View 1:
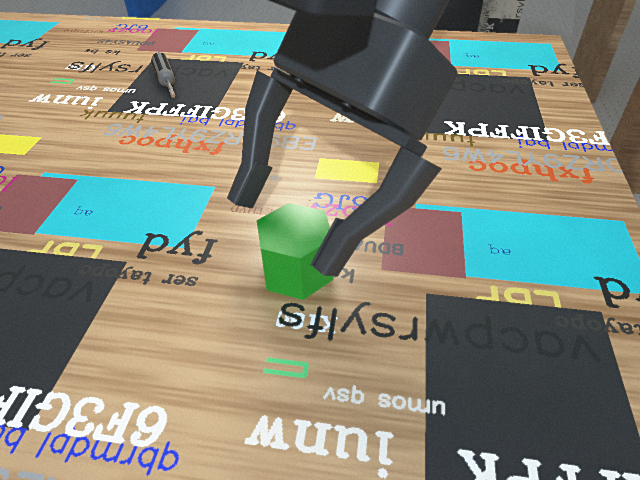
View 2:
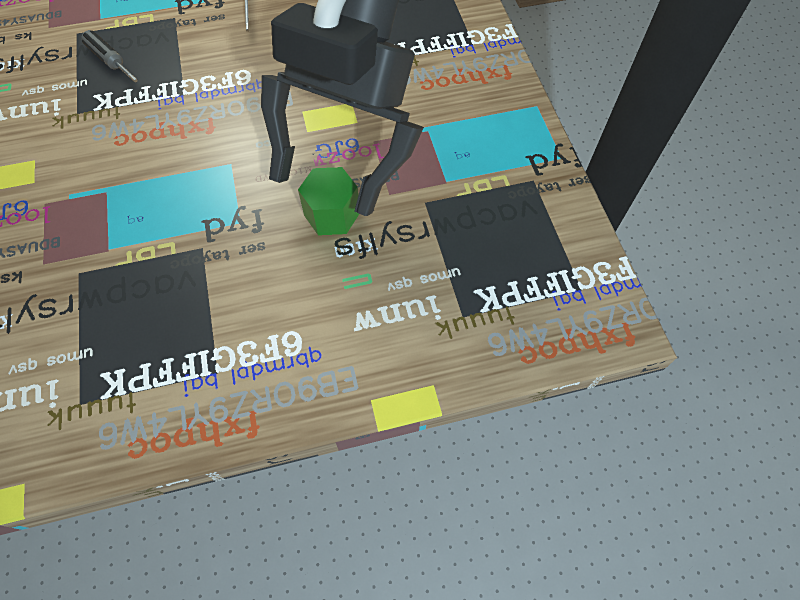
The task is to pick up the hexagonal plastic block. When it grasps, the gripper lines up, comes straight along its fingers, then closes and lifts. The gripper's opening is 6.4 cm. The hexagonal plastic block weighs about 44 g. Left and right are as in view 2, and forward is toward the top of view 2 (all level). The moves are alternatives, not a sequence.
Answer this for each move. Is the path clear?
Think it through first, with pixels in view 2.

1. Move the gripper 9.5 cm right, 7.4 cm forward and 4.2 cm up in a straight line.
Path of the gripper's tip: [320, 195] to [444, 83]
Height above the table: 3.7 cm to 7.9 cm
Nothing is in the way.
Answer: Yes.

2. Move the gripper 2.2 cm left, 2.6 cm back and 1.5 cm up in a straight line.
Path of the gripper's tip: [320, 195] to [286, 211]
Height above the table: 3.7 cm to 5.2 cm
Nothing is in the way.
Answer: Yes.

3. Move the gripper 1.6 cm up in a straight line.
Path of the gripper's tip: [320, 195] to [318, 182]
Height above the table: 3.7 cm to 5.2 cm
Nothing is in the way.
Answer: Yes.
